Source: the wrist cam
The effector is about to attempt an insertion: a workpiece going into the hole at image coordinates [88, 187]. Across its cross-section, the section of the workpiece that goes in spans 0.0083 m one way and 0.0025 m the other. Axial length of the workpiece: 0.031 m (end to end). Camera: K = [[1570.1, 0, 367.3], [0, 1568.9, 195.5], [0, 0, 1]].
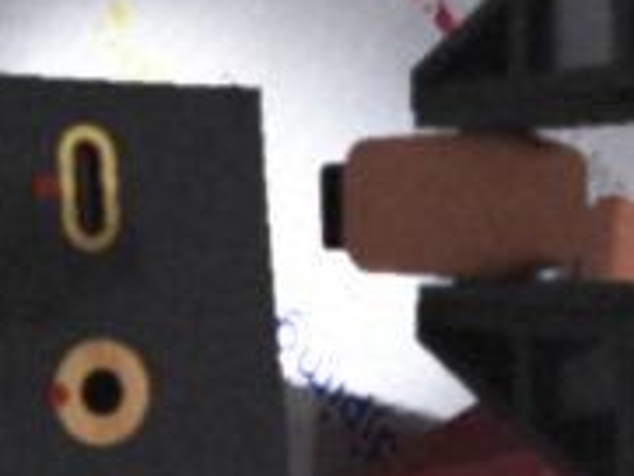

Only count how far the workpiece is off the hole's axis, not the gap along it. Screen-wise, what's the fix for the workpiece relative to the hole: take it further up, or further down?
Take it further up on the screen.
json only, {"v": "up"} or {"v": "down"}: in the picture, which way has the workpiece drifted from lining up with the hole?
{"v": "down"}
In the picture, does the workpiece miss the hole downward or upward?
It misses downward in the picture.
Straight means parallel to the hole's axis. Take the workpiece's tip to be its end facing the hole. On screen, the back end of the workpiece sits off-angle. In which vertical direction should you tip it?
Up
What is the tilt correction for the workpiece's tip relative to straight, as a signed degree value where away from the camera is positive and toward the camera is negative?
-3°
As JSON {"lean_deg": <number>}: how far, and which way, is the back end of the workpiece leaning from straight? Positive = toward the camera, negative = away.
{"lean_deg": 3}
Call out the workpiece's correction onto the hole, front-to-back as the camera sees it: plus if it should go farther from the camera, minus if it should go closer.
-16.4 mm
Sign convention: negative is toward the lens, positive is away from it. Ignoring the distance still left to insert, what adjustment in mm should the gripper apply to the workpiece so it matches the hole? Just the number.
-16.4
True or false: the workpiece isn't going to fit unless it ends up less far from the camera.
True
